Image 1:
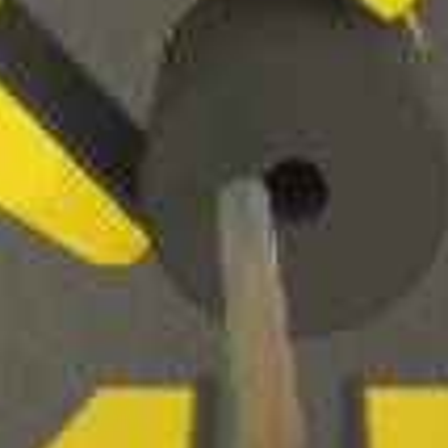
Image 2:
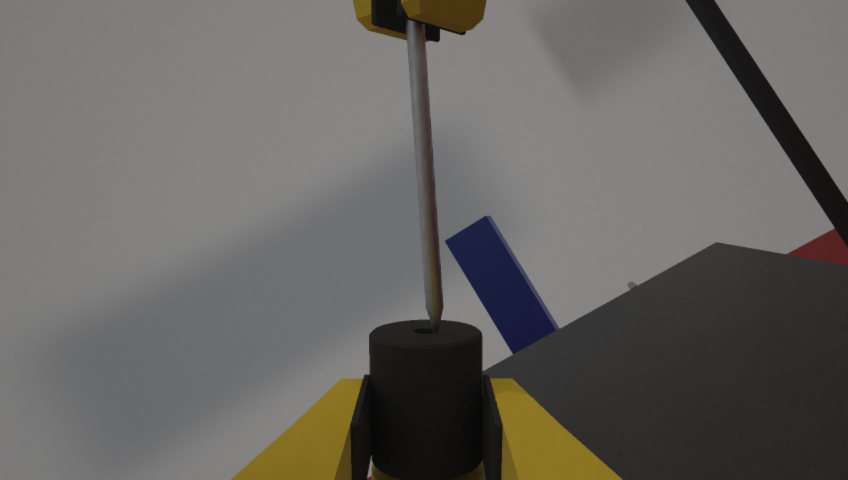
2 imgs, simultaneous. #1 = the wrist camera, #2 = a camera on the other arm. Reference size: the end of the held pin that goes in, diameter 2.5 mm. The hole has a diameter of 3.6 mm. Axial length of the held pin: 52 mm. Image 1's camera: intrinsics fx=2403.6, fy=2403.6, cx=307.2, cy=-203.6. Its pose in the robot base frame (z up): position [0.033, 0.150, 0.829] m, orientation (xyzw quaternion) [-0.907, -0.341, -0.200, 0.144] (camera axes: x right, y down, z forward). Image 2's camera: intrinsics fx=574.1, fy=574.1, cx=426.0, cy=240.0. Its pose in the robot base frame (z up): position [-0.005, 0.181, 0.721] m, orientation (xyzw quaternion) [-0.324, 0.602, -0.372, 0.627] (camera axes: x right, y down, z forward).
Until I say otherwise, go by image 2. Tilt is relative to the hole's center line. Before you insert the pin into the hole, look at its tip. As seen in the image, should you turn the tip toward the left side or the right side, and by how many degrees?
The left side, 3.3 degrees
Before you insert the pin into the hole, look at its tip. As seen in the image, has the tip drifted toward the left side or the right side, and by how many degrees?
The right side, 3.3 degrees
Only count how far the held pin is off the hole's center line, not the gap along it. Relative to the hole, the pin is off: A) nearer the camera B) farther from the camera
A
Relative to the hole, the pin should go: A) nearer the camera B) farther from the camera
B
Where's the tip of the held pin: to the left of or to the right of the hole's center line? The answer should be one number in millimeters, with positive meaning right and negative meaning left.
2
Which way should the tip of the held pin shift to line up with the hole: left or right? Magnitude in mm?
left, 2 mm
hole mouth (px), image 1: x=295, y=191
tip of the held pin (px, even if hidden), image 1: x=241, y=180
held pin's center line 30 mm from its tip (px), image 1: x=263, y=387
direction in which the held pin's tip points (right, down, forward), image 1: [-0.06, -0.12, 0.99]
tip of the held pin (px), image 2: x=436, y=333
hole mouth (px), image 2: x=425, y=331
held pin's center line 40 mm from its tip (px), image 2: x=416, y=47
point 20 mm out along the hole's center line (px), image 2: x=423, y=194
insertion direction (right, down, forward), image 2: [0.01, 1.00, 0.08]
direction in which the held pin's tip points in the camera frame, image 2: [0.07, 1.00, 0.07]
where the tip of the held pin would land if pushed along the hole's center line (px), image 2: x=436, y=334
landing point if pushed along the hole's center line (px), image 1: x=241, y=179
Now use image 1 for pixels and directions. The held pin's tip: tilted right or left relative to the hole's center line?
left
